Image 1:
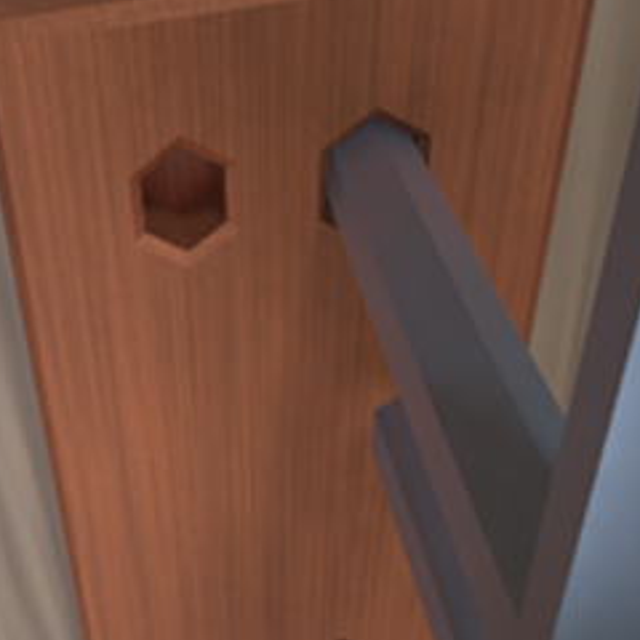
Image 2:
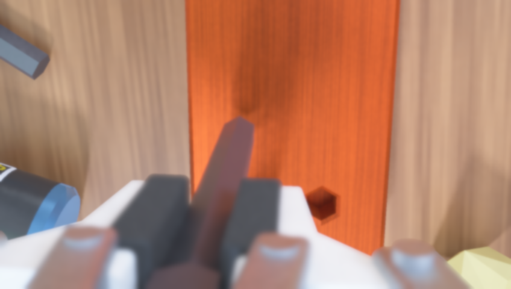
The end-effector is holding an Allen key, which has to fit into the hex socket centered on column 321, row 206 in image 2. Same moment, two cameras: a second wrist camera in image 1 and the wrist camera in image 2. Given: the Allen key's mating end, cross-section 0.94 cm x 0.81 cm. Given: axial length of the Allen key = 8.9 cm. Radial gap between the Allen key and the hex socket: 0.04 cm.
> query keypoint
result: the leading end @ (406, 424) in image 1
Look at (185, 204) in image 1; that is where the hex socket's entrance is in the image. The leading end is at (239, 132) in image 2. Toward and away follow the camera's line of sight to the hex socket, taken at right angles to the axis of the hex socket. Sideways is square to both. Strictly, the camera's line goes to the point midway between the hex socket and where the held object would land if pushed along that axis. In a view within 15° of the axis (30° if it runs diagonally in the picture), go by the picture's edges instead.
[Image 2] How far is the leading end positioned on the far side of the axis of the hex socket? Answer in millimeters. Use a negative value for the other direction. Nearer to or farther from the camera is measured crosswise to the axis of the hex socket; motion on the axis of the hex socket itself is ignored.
-23.7
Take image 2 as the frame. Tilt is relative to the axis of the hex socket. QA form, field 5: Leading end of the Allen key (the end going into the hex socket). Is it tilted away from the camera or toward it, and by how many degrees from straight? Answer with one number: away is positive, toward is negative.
-2°
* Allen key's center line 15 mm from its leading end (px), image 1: (434, 495)
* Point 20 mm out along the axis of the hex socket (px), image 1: (196, 291)
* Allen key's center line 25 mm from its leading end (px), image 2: (230, 160)
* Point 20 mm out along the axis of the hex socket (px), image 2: (326, 234)
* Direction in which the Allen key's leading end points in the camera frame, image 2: [0.05, -0.28, 0.96]
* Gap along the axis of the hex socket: 7.1 mm
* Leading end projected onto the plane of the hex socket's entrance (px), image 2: (241, 126)
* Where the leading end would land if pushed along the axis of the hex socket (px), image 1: (395, 392)
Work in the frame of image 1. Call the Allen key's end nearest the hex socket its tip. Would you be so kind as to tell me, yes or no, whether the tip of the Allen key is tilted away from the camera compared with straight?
Yes
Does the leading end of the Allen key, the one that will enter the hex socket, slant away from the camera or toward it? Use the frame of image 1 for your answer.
away
